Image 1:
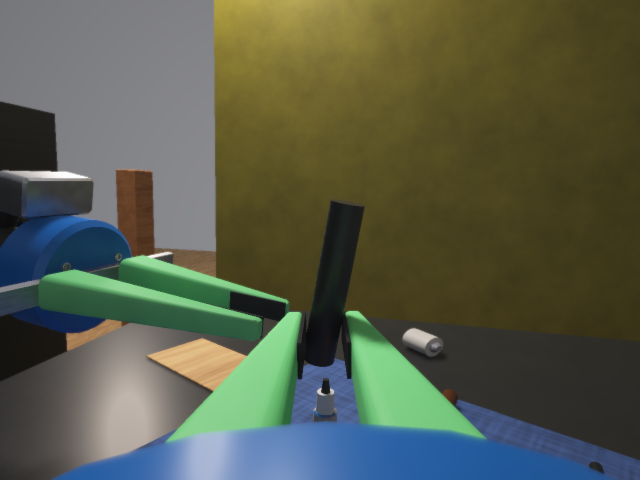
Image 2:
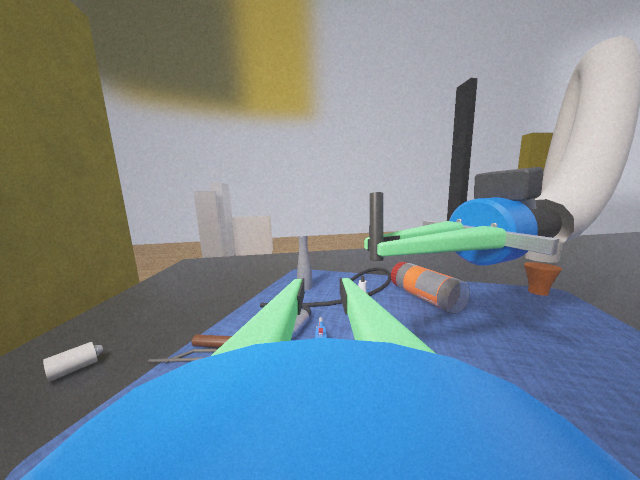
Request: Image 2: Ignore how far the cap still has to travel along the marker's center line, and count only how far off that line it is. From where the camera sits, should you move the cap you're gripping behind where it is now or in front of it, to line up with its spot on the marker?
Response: In front
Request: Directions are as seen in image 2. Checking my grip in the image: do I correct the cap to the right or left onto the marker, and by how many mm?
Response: Left, 11 mm
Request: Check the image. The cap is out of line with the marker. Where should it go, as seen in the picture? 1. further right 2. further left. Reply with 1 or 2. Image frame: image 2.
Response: 2
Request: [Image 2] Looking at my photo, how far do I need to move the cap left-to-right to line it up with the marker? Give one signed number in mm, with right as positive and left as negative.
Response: -11 mm
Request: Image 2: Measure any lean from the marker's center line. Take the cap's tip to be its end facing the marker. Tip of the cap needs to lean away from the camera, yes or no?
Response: Yes
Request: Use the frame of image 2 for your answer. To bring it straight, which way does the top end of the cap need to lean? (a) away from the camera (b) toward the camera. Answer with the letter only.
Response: b
